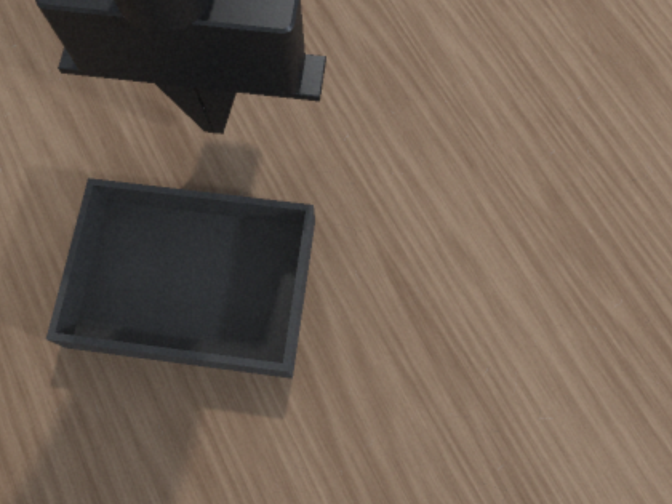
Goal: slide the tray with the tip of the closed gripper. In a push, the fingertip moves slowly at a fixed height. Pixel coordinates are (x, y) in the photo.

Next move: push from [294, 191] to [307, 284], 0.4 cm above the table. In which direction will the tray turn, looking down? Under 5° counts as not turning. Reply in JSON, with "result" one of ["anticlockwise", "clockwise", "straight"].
{"result": "clockwise"}
